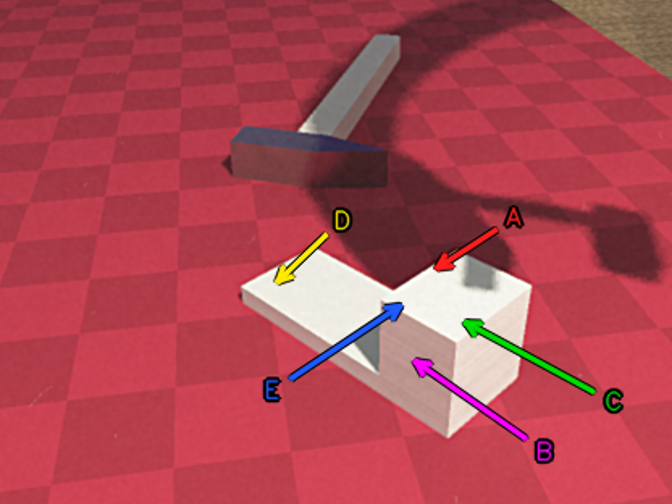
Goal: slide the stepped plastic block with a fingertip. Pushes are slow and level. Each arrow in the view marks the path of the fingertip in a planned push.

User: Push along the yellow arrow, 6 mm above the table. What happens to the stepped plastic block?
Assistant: It slides, and turns counterclockwise by about 20° (seen from above).
